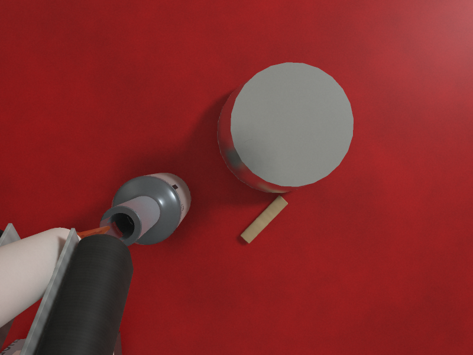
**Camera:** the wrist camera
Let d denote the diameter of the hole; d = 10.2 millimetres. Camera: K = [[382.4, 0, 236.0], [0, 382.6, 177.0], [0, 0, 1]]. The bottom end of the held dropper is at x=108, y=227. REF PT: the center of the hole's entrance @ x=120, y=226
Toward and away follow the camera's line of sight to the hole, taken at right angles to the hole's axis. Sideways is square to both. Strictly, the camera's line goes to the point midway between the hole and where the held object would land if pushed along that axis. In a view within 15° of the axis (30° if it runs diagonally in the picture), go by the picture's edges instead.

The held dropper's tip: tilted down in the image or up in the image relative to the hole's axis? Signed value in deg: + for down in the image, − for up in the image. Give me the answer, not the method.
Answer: 0.6
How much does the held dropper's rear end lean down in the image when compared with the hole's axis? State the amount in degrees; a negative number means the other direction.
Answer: -0.6
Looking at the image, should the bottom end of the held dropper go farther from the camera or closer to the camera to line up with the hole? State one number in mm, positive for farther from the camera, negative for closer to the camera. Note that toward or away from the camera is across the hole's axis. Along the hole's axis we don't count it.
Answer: -2
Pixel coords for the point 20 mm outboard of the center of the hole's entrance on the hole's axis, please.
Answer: x=103, y=237
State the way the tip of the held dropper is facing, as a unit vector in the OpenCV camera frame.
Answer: [-0.04, -0.02, 1.00]
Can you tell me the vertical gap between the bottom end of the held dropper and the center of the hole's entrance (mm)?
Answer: 6 mm
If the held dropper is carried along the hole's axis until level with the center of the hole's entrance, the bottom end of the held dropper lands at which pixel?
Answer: x=112, y=225
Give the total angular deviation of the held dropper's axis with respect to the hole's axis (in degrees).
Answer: 1.1 degrees
